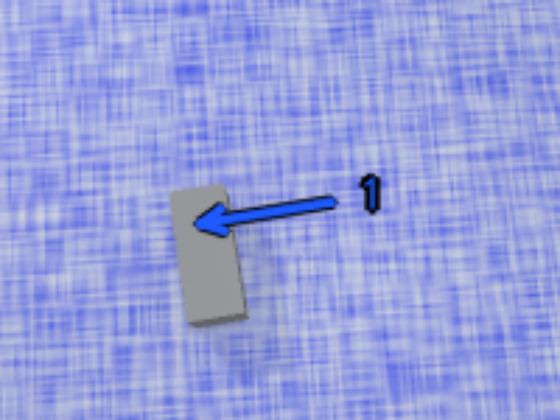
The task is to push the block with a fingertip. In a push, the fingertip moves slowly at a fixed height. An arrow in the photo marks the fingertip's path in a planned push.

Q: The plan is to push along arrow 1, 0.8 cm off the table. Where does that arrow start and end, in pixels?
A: From [331, 202] to [201, 223]

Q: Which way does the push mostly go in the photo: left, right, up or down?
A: left

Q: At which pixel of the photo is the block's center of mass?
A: [209, 256]

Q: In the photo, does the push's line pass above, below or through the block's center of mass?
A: Above it

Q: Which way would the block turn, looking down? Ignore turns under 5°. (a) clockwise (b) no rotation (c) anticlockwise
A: c
